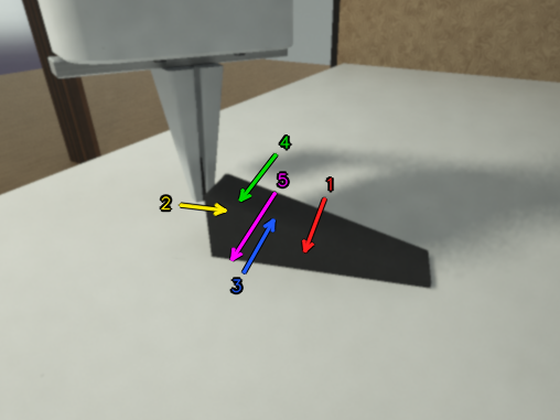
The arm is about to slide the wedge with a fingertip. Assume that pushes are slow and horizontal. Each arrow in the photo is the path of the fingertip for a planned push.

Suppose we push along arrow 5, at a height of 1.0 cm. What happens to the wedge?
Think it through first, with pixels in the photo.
The push goes from [274, 193] to [232, 258].
In the photo, it goes mostly down.
The center of mass is at [291, 233].
The push's line passes left of the center of mass.
Pushing down, left of the center of mass, turns it counterclockwise.
Answer: It slides, and turns counterclockwise by about 45° (seen from above).
